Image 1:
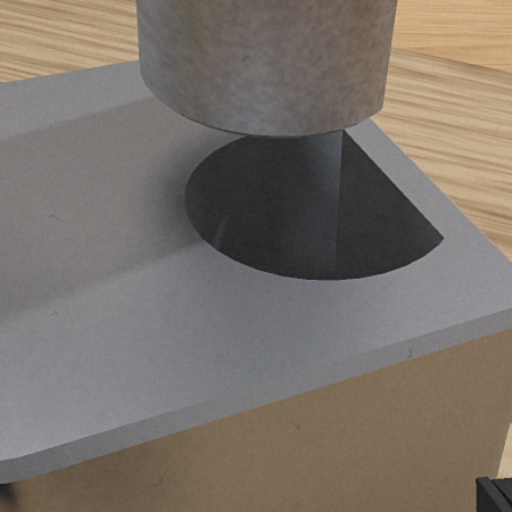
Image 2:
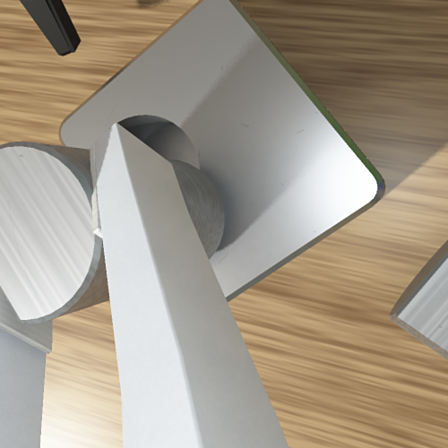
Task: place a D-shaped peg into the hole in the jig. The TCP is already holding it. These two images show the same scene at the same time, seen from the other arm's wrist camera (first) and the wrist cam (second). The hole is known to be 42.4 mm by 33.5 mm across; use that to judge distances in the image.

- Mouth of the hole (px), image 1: [320, 195]
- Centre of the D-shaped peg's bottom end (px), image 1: [269, 73]
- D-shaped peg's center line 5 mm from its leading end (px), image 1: [270, 45]
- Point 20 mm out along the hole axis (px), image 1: [325, 77]
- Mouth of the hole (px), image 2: [142, 172]
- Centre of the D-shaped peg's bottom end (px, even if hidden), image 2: [166, 218]
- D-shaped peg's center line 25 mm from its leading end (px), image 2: [139, 221]
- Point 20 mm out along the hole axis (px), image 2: [123, 171]
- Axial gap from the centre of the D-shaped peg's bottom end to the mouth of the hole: 10.8 mm
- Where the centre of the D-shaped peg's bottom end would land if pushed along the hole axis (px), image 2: [174, 217]
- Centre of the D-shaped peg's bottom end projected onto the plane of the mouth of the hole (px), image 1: [269, 132]
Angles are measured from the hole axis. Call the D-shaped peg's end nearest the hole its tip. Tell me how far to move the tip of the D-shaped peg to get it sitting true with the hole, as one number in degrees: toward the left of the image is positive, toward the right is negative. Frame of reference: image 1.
-3°
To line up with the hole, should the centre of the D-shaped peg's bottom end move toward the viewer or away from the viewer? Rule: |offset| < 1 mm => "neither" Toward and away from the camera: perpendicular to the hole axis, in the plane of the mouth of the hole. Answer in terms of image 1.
Toward
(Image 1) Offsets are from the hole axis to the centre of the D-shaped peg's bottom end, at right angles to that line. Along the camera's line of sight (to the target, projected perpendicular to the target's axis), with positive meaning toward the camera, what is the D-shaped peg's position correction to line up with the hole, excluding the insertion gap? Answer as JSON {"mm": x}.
{"mm": 18.5}
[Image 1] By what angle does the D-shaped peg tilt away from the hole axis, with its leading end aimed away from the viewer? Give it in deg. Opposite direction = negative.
+1
